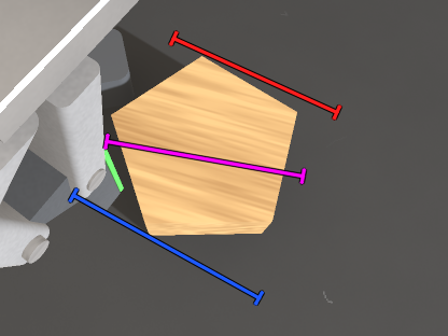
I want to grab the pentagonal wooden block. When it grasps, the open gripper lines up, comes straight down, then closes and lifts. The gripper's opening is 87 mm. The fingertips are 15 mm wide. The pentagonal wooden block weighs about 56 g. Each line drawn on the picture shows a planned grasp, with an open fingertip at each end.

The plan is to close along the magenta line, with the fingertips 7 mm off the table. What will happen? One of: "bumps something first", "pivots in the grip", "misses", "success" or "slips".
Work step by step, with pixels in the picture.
Open fingertips: (106, 141) and (302, 176)
Way in: clear.
The fingers overlap it by 17 mm from their tips.
Width at the pads: 73 mm
Once gripped, the pads press on it head-on.
Weight: about 56 g
Center of mass: (204, 152), 5 mm horizontally from the middle of where it's gripped
The pads can hold that.
Answer: success
